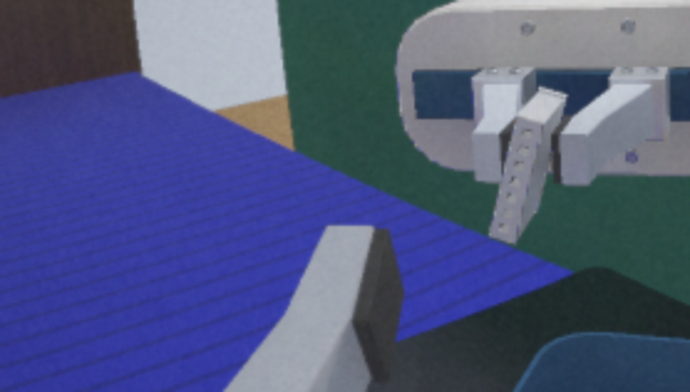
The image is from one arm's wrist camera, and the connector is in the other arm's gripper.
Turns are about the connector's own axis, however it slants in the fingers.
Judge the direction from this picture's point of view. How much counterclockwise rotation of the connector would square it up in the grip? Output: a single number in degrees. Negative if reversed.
17

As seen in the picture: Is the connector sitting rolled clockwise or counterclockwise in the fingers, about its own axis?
Clockwise

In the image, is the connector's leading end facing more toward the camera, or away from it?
Toward
